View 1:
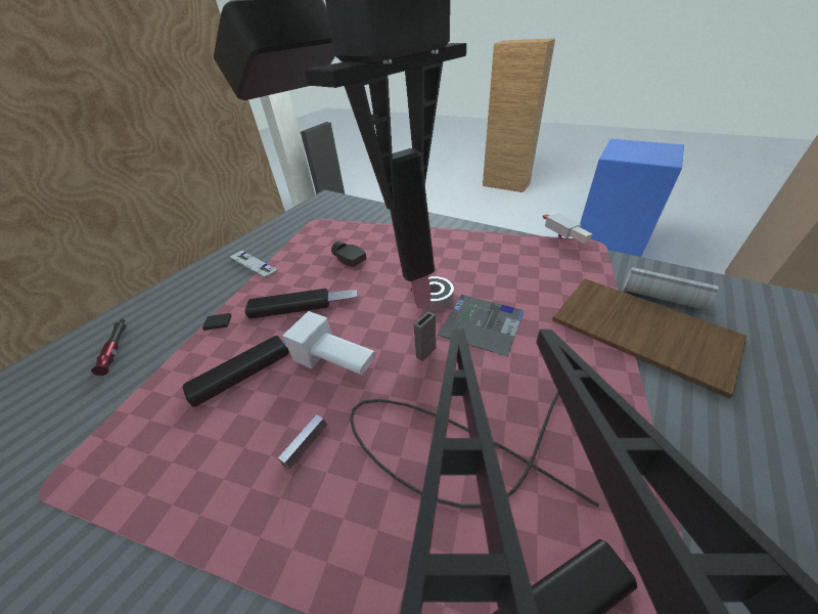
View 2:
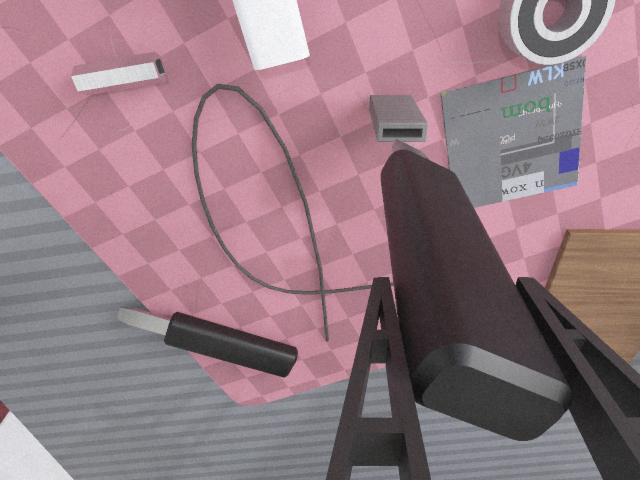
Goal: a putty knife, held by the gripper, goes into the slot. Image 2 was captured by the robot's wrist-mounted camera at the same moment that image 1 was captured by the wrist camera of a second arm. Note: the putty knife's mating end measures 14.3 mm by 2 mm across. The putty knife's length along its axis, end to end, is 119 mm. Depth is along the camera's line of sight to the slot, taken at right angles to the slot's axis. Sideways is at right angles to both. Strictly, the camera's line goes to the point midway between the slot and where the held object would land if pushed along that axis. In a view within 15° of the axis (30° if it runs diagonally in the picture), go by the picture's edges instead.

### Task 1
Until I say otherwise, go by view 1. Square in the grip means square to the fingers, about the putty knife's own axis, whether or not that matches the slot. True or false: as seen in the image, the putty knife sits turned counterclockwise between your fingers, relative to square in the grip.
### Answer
False
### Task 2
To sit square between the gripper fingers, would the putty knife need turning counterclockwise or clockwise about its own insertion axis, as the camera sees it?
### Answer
Counterclockwise
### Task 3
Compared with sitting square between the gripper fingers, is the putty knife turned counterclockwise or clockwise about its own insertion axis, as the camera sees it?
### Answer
Clockwise
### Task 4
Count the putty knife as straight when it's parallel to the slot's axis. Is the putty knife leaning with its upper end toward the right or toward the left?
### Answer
Its upper end is leaning toward the left.
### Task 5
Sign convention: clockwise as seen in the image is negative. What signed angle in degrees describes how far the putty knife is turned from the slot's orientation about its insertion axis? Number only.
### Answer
-25
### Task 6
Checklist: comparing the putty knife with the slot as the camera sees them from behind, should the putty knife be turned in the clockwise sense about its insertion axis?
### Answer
No
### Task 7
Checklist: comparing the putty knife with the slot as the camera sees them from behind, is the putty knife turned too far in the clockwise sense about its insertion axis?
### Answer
Yes
